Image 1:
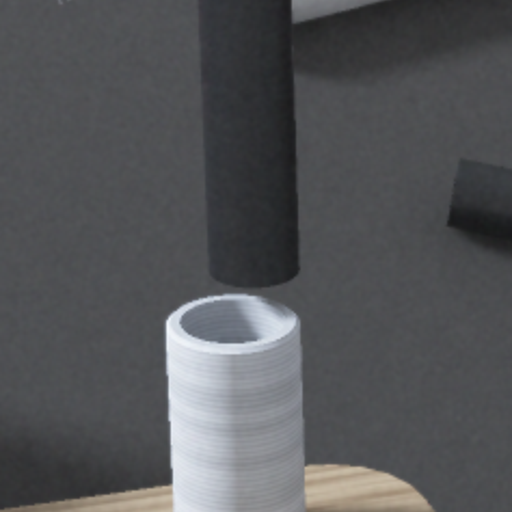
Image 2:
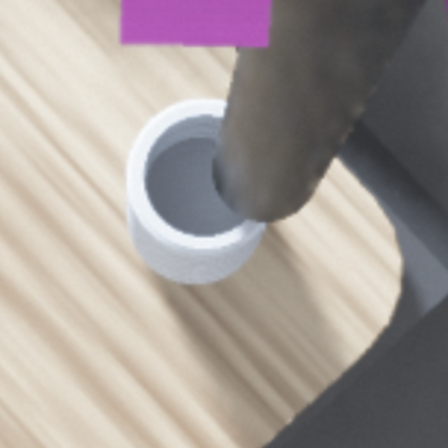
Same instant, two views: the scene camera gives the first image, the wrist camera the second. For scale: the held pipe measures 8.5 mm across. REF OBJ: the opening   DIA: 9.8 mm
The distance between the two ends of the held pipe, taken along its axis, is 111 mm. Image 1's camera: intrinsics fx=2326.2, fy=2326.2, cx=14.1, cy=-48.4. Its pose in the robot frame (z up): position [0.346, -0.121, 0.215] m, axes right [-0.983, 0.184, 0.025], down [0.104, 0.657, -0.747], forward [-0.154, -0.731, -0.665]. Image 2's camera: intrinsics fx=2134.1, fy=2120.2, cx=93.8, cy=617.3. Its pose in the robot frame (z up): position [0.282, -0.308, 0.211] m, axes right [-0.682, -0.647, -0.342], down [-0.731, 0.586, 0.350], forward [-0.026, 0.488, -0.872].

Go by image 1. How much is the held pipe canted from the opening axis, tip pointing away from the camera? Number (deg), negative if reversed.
0

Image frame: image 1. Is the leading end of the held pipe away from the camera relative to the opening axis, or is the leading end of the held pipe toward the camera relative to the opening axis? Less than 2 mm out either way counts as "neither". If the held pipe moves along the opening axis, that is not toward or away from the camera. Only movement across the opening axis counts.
away

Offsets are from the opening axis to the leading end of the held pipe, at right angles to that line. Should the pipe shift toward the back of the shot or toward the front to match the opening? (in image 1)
Toward the front
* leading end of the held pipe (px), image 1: [254, 269]
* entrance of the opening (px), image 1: [232, 320]
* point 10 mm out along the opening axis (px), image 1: [228, 219]
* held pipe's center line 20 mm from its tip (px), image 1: [246, 66]
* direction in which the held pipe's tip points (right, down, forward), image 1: [0.06, 0.96, 0.27]
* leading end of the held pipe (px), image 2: [266, 168]
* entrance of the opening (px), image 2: [204, 176]
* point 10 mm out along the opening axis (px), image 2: [209, 155]
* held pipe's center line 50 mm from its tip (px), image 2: [324, 21]
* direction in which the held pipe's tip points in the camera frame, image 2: [0.02, -0.05, 1.00]
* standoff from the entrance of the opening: 3.2 mm
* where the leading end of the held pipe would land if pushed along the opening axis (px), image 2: [263, 174]
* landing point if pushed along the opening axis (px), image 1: [255, 301]
